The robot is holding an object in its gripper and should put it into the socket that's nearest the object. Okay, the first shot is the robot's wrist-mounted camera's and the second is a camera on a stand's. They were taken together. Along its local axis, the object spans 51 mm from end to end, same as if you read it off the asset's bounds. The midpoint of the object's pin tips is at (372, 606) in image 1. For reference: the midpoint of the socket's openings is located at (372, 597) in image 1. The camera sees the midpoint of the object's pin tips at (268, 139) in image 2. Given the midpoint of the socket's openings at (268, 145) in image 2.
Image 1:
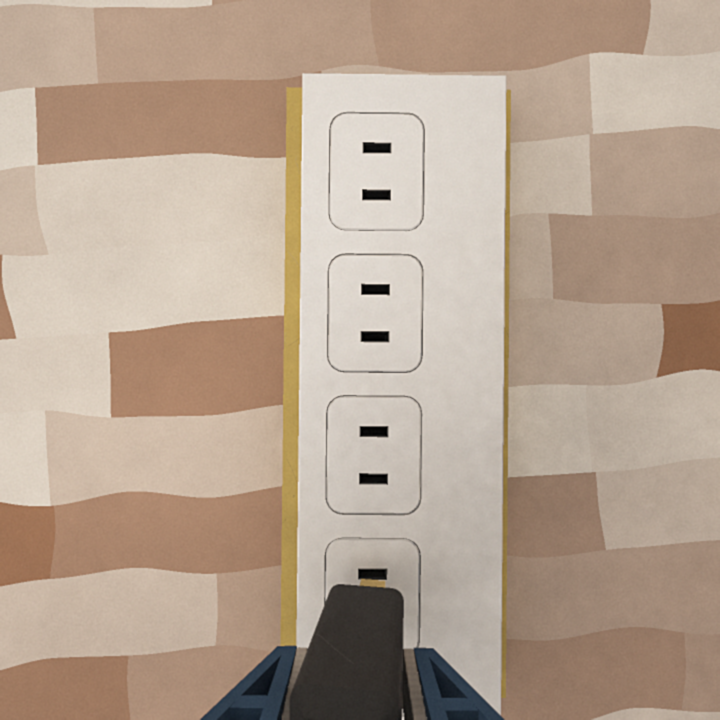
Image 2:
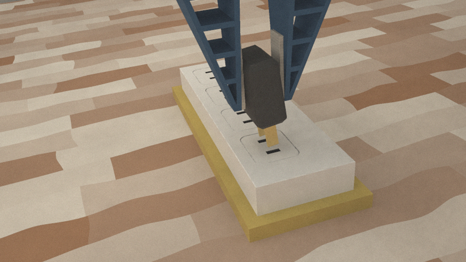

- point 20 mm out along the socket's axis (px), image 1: (375, 646)
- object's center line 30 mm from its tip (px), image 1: (358, 692)
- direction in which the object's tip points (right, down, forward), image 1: [0.12, 0.01, 0.99]
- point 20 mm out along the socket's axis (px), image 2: (267, 114)
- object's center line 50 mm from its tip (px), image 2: (253, 56)
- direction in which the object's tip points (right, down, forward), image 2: [0.19, 0.84, 0.51]
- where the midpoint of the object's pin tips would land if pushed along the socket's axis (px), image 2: (268, 145)
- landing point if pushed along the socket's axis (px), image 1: (372, 598)

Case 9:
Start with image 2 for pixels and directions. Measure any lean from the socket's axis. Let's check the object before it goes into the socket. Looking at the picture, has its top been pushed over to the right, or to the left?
Left

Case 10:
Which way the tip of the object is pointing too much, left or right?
It points too much to the right.

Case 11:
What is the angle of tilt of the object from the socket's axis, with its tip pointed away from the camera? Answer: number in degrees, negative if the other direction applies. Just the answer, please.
2

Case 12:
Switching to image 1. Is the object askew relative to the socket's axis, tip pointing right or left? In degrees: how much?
right, 7 deg

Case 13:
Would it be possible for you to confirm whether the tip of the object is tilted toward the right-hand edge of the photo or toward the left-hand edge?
It is tilted toward the right-hand edge.

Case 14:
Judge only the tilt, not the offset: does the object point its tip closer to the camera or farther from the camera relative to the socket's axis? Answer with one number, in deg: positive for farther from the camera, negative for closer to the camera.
1
